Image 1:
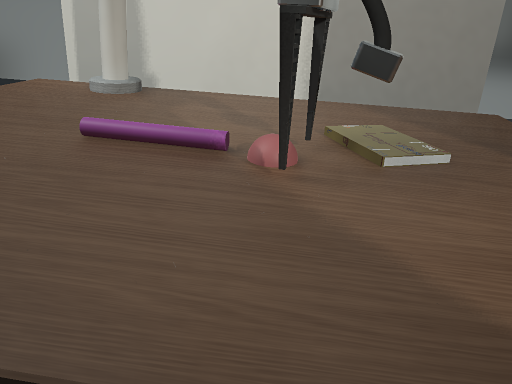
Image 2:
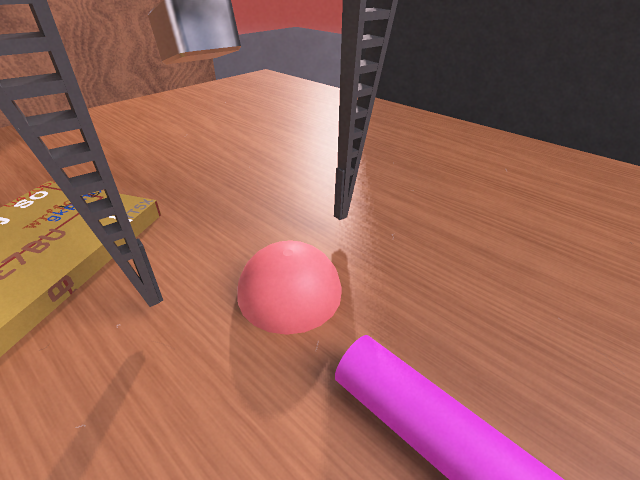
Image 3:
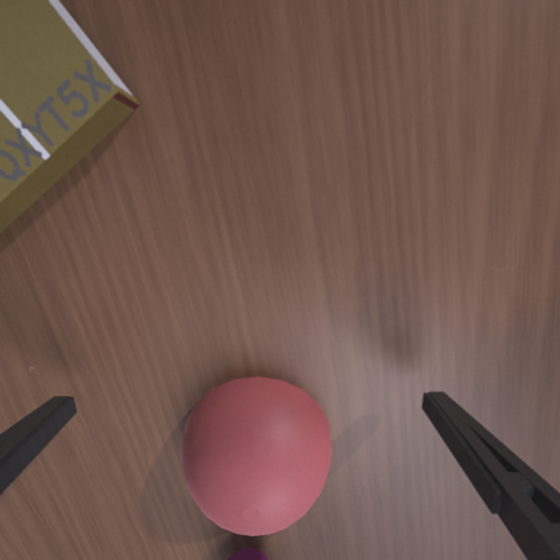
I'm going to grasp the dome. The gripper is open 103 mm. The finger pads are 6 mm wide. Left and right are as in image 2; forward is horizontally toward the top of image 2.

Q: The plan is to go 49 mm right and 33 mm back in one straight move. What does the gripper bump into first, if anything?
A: Nothing
